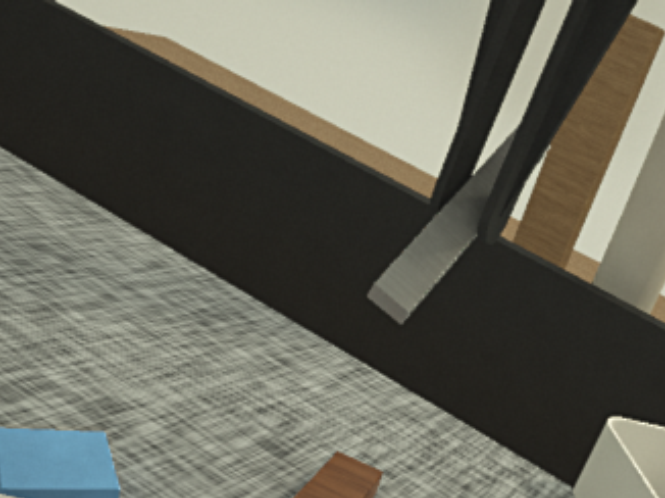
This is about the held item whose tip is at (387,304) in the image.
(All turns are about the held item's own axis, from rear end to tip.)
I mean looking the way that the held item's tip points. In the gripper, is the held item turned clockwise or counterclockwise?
Counterclockwise

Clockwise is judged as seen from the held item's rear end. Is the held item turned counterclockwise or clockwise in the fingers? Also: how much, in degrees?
21° counterclockwise
